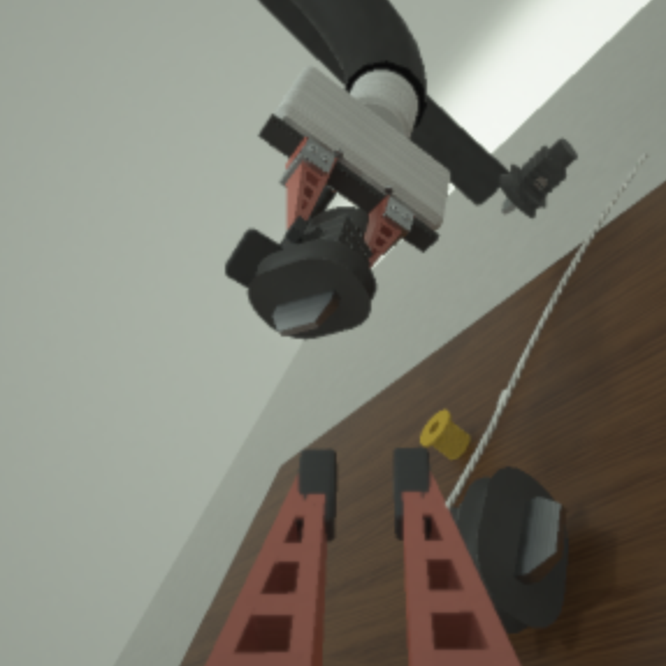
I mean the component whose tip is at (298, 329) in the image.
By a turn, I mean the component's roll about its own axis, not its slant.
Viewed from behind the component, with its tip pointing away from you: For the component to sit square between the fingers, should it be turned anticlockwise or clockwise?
clockwise
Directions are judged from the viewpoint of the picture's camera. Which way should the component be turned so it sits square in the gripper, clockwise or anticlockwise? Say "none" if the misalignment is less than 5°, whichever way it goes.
anticlockwise
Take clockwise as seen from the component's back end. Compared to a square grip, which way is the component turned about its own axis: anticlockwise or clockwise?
anticlockwise
